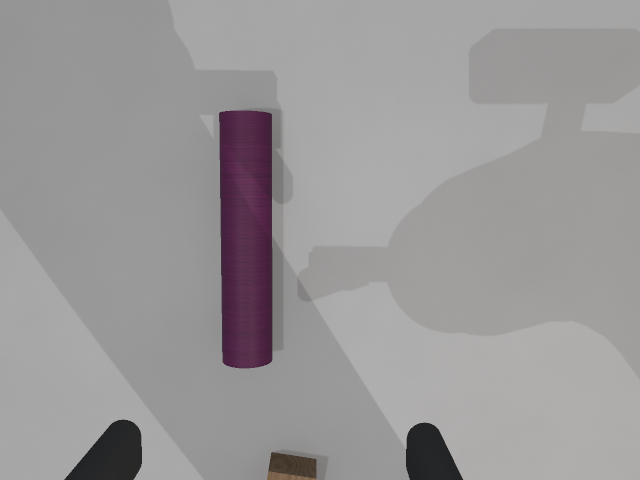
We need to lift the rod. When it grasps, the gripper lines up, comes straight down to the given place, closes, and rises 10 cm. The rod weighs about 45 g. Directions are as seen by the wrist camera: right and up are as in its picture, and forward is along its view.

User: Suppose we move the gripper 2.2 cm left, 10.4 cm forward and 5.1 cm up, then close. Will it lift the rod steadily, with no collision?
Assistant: No
